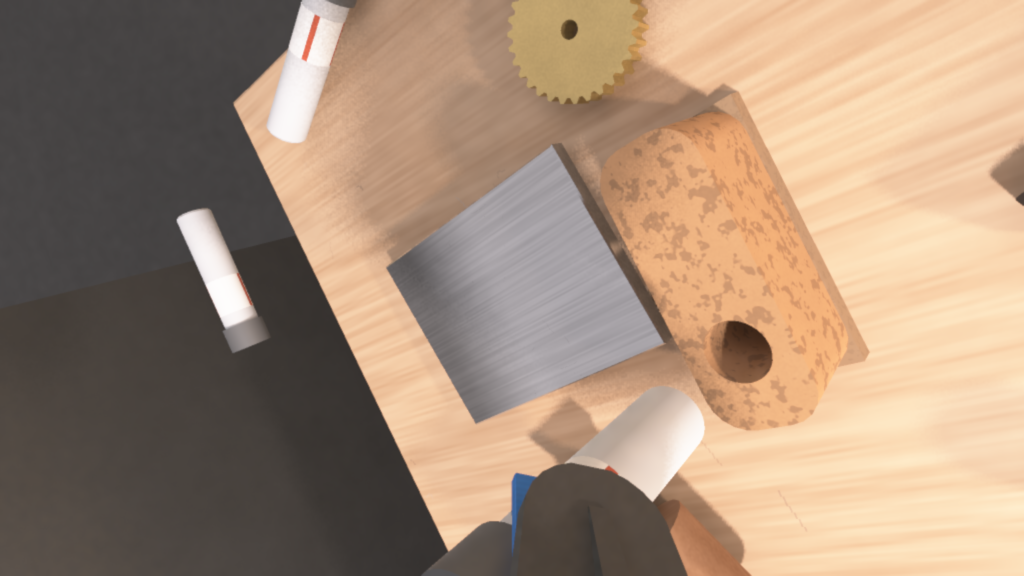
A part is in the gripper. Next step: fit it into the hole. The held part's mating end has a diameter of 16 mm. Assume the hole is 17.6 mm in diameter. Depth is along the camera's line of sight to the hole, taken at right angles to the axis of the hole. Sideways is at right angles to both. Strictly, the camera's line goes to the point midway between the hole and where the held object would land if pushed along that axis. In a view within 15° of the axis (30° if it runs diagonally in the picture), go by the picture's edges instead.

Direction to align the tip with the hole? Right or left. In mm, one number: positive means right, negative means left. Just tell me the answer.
1.7

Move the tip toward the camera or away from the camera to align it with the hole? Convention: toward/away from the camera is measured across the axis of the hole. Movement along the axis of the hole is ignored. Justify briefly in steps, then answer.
Tip at [671, 417], hole at [736, 352]
Gap along the axis ≈ 30.0 mm
Pushed straight in, it lands at [719, 361]
Its miss has a component of 17.8 px away from the camera
Scale that way ≈ 3.26 px/mm
Offset = 17.8 / 3.26 = 5.5 mm
Answer: Toward

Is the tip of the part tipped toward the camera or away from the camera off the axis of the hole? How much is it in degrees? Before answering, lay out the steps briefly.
If it were straight, the part would be seen about 41° from end-on
It's seen about 35° from end-on
Its tail end leans 41 - 35 = 6° toward the camera, so its tip points away from the camera
Answer: 6 degrees away

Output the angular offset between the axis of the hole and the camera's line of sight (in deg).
32

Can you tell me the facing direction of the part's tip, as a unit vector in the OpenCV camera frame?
[0.60, -0.25, 0.76]

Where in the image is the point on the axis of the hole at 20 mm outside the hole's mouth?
[706, 387]

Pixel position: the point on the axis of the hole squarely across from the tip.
[689, 408]
